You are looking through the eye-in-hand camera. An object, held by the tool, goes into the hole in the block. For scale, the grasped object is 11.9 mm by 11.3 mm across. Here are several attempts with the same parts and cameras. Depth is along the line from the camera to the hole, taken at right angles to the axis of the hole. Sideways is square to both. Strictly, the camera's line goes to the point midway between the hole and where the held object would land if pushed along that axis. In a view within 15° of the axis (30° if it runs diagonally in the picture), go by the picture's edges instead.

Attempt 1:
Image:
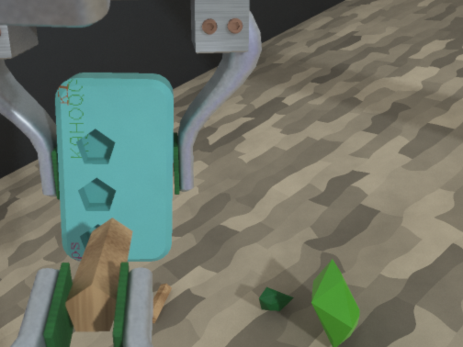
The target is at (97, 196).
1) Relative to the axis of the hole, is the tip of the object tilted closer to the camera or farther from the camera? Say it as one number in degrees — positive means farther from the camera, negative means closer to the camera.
3
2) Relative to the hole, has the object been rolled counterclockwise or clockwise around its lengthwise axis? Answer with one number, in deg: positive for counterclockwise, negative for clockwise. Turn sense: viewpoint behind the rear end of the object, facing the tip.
0
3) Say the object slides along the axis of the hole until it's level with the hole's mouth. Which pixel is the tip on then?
(122, 200)
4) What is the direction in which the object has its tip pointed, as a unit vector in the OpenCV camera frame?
[-0.05, -0.20, 0.98]

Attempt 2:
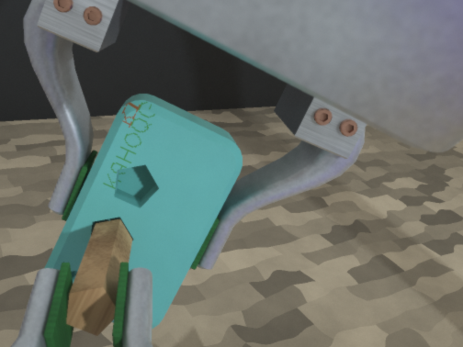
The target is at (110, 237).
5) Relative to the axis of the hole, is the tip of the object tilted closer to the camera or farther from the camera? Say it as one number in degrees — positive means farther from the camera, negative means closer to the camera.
0
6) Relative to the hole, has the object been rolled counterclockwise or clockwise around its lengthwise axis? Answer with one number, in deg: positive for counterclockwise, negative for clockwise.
0
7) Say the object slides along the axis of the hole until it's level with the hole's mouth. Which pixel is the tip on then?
(111, 236)
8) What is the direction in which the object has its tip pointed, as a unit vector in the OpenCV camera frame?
[-0.06, -0.20, 0.98]

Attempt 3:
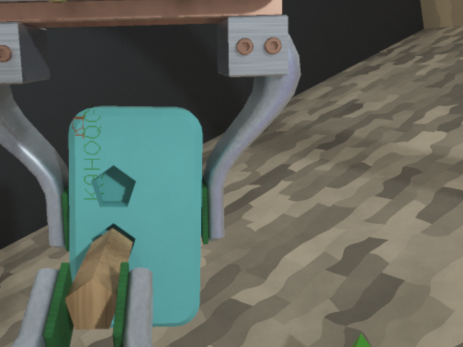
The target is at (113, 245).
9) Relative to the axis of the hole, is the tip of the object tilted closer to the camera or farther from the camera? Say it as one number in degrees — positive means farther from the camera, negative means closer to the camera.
0
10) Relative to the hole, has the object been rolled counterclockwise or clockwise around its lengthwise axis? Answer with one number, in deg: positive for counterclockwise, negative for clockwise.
0
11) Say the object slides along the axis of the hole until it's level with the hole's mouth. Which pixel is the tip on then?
(113, 246)
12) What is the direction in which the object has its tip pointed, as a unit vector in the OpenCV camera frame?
[-0.06, -0.09, 0.99]

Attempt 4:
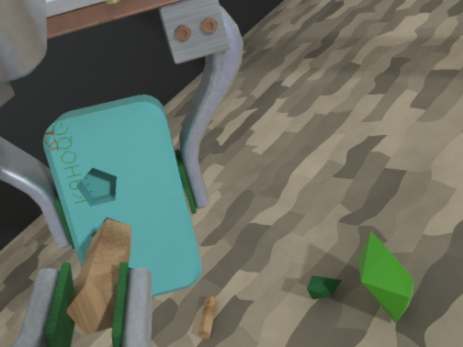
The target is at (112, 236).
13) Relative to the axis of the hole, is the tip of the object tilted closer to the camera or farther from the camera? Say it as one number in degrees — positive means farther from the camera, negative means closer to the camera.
1
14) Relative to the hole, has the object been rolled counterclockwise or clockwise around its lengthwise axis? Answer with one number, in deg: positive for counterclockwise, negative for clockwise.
4
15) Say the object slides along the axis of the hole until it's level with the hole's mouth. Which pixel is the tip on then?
(117, 215)
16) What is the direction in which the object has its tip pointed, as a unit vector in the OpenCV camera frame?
[-0.05, -0.20, 0.98]

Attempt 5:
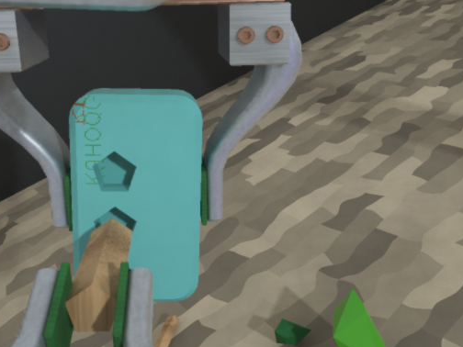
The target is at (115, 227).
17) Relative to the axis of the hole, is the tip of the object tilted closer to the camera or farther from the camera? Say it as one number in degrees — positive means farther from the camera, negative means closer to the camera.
0
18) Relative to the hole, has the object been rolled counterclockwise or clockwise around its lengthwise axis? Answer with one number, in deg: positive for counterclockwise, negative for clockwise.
0
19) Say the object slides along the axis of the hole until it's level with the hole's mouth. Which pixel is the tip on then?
(115, 227)
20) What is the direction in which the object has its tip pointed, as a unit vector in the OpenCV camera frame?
[-0.05, -0.20, 0.98]

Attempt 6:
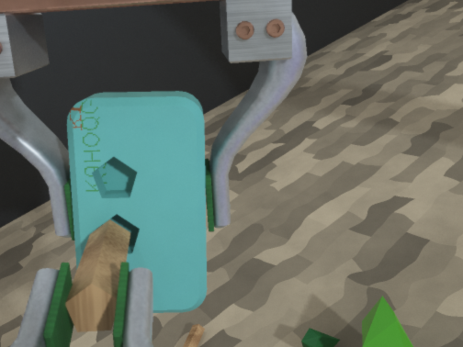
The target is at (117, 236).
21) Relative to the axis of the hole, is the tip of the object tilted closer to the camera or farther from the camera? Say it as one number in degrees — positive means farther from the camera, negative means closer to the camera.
2
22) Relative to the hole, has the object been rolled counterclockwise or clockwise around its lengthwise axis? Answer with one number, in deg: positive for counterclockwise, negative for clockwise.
0
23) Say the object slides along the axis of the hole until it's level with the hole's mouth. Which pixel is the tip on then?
(111, 237)
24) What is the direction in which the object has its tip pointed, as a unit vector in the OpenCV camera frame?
[-0.07, -0.18, 0.98]

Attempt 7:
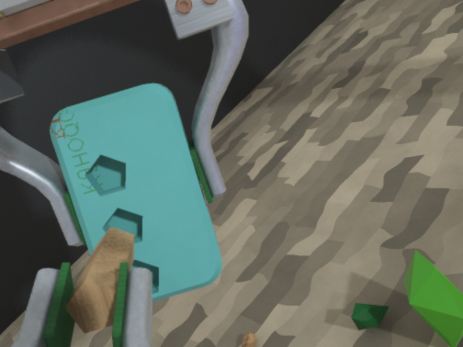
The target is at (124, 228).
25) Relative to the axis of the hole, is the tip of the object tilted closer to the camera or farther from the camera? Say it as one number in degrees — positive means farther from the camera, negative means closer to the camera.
0
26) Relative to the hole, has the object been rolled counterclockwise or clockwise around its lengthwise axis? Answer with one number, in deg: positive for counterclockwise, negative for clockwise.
0
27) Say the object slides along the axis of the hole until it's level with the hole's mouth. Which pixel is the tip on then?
(120, 236)
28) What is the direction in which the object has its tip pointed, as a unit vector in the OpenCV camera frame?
[-0.03, -0.11, 0.99]

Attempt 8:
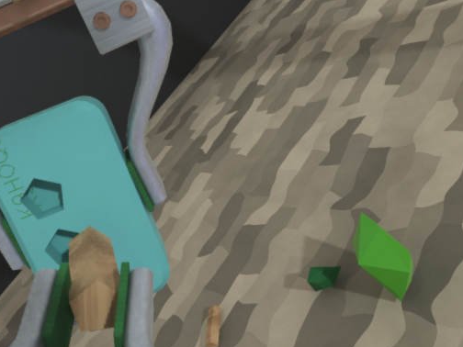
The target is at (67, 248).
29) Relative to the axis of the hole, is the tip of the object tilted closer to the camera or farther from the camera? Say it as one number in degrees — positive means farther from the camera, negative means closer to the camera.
5
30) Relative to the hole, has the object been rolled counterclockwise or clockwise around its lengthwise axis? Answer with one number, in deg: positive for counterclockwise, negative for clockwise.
-22
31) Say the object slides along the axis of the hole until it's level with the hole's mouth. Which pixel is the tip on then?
(92, 234)
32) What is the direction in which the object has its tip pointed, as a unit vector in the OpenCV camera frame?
[-0.25, -0.12, 0.96]
